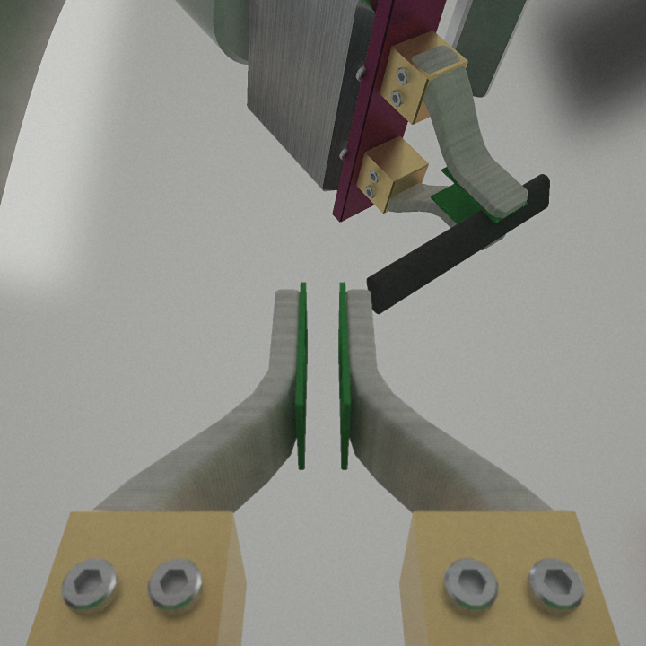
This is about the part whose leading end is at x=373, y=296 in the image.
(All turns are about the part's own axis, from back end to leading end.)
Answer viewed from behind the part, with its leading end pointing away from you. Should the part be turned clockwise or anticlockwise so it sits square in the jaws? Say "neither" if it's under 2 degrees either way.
anticlockwise
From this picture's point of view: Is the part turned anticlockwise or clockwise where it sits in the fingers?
anticlockwise
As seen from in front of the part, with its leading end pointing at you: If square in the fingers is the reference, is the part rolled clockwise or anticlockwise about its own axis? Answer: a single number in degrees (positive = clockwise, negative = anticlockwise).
-28
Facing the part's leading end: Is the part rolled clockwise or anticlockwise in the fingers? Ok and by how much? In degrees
28 degrees anticlockwise
